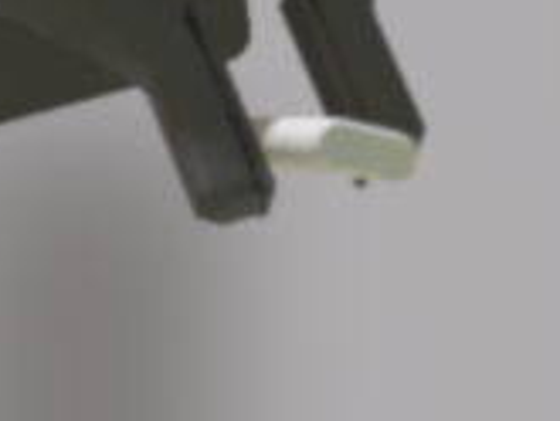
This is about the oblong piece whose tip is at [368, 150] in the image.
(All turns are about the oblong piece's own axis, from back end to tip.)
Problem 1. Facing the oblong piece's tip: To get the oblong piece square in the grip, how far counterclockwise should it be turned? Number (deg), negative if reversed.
29
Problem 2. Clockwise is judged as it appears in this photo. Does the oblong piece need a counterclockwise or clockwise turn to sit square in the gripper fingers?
Counterclockwise
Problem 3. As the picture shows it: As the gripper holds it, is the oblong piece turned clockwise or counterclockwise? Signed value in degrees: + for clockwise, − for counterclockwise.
29
